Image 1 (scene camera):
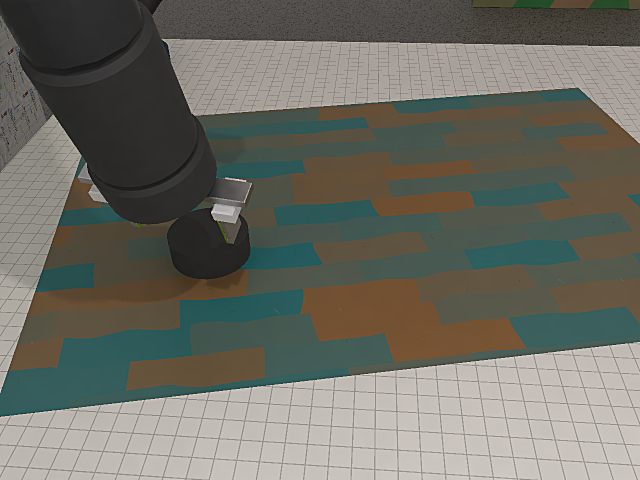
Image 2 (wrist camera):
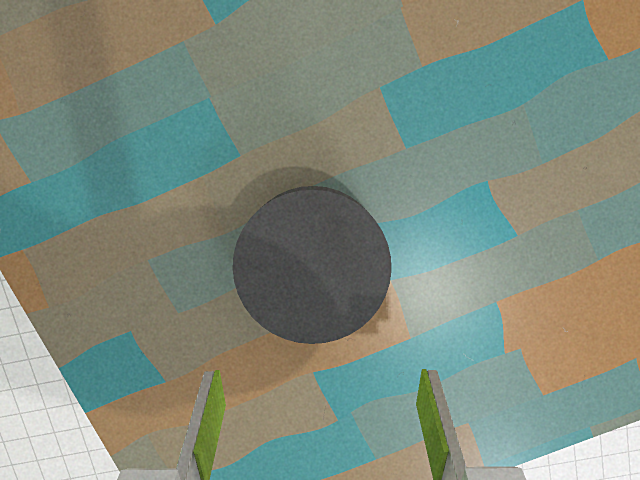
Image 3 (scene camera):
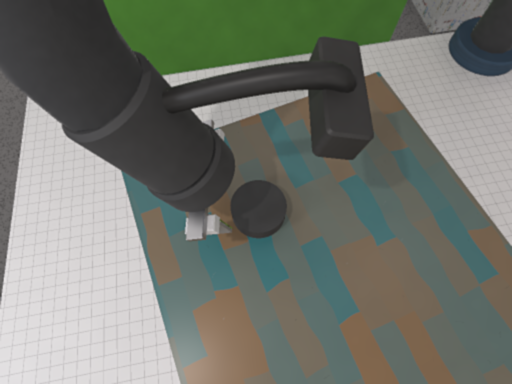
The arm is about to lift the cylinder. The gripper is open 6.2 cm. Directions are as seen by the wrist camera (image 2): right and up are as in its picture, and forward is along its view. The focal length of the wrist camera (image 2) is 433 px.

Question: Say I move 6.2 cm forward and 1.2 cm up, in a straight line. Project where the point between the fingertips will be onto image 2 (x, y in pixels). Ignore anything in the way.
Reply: (320, 315)

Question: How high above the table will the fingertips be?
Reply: -1.4 cm

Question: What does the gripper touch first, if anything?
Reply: The table
